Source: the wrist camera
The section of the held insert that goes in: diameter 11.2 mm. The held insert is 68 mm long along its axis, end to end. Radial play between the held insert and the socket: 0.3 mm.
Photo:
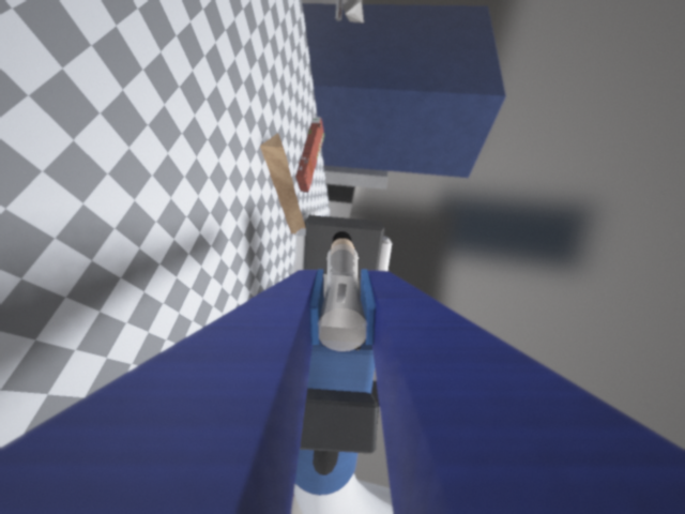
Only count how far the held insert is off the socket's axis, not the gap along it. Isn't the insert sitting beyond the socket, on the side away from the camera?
No

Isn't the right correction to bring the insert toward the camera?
No
